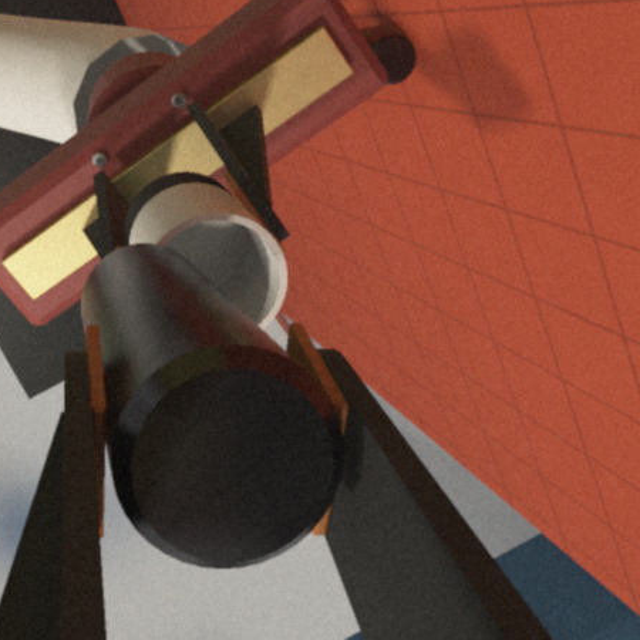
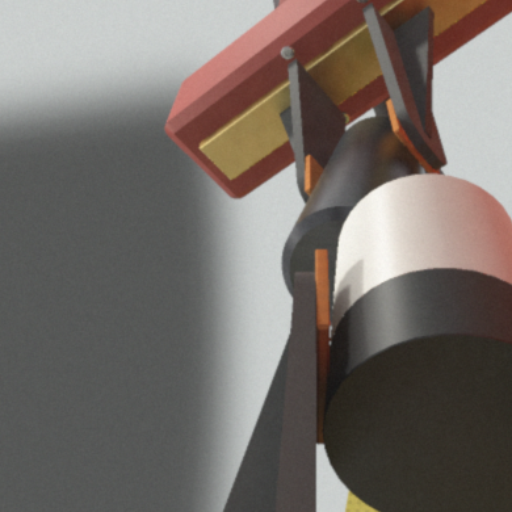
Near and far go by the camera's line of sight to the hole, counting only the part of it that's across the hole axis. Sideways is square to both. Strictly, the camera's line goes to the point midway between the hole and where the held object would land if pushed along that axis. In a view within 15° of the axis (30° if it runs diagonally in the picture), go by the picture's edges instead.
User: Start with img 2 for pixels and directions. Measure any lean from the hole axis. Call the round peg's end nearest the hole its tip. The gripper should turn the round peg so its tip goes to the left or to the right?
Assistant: So the tip goes to the right.
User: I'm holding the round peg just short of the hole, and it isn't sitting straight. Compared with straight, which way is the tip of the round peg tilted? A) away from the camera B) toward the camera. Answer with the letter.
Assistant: B
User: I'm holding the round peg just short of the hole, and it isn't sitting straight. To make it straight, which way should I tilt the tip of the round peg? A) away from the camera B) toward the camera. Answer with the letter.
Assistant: A
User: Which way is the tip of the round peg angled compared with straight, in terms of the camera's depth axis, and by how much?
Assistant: Toward the camera, 7°
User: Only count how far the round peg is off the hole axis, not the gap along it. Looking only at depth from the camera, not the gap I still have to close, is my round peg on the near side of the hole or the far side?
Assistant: It's on the far side.
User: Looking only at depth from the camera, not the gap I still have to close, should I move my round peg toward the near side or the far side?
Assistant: Toward the near side.
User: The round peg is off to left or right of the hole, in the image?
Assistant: Left
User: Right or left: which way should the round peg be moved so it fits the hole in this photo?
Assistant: right
